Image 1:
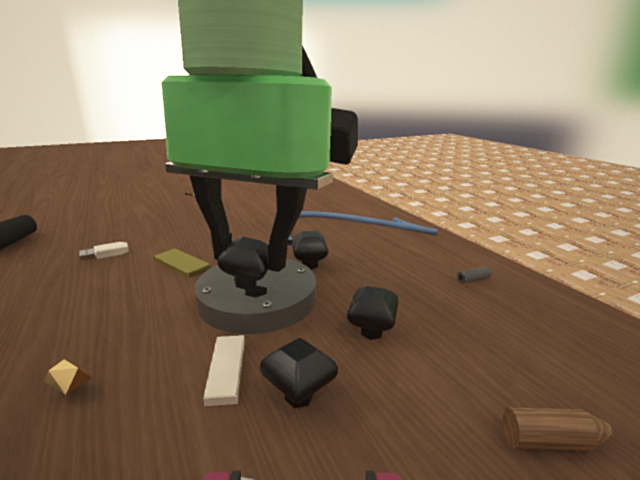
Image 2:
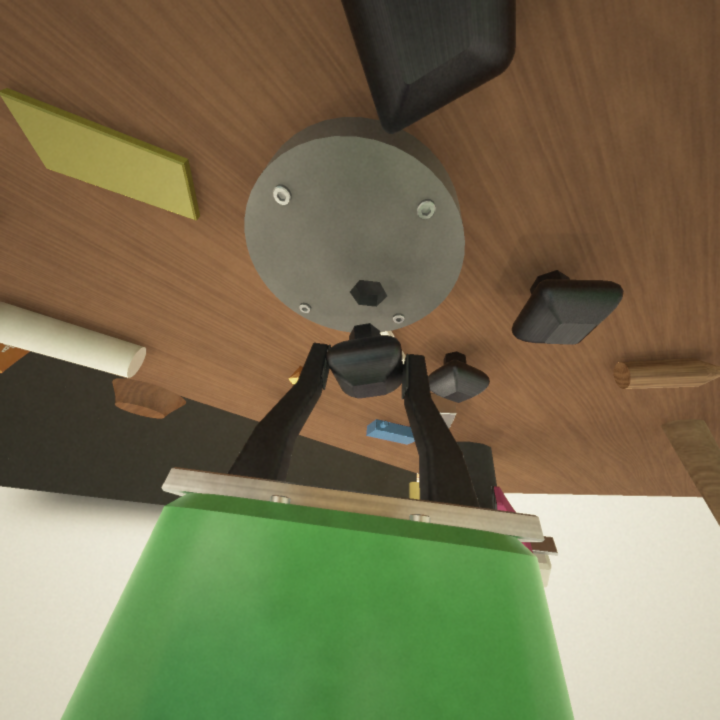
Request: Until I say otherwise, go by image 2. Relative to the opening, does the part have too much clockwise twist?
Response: No.
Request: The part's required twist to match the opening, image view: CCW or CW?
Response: CW
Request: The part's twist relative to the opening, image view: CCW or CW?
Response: CCW
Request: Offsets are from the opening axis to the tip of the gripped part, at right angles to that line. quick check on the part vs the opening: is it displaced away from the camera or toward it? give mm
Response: away from the camera, 13 mm
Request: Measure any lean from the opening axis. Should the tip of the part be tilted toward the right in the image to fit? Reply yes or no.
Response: yes
